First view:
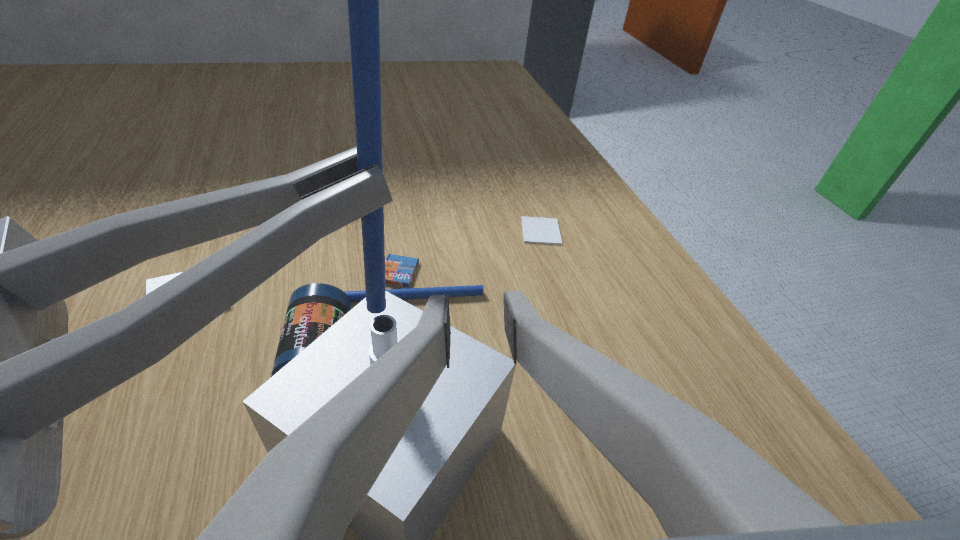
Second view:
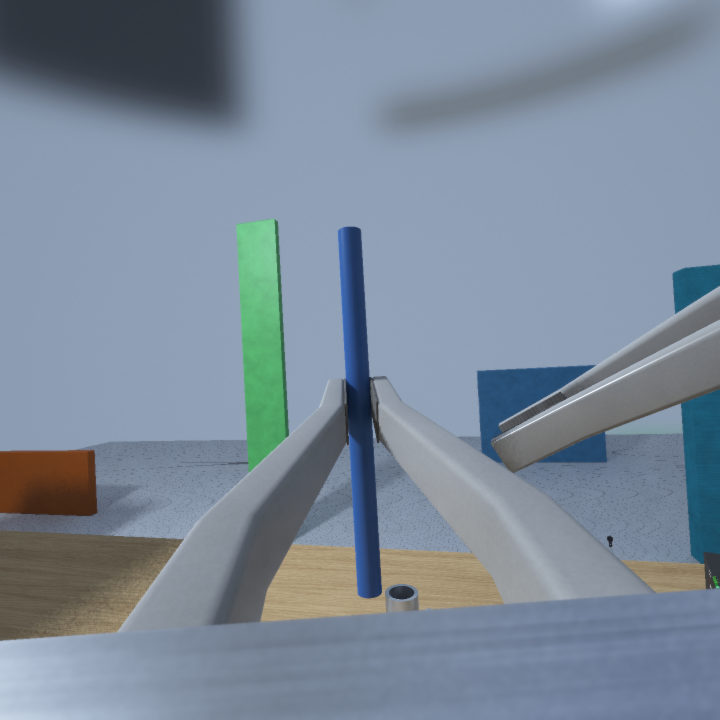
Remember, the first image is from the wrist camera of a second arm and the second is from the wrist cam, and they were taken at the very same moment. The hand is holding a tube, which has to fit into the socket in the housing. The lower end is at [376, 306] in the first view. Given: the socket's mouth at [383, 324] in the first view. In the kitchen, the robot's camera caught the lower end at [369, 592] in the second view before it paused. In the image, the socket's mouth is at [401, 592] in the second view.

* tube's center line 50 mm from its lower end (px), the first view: [372, 217]
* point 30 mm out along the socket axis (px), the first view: [378, 275]
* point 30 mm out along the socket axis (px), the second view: [396, 506]
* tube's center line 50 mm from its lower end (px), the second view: [361, 448]
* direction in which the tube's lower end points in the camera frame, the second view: [0.06, 1.00, -0.06]
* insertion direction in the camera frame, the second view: [0.05, 1.00, -0.02]
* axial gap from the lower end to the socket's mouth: 0 mm
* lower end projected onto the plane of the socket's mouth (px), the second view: [369, 593]
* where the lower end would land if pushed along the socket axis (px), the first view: [376, 307]

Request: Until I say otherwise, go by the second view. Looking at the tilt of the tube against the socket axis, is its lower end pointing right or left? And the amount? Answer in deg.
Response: 0°

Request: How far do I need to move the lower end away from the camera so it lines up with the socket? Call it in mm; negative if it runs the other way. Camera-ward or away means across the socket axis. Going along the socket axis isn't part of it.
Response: 0

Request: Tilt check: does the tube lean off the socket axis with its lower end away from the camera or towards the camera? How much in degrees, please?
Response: towards, 2°

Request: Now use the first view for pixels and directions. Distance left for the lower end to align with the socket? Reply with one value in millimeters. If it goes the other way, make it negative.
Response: -2
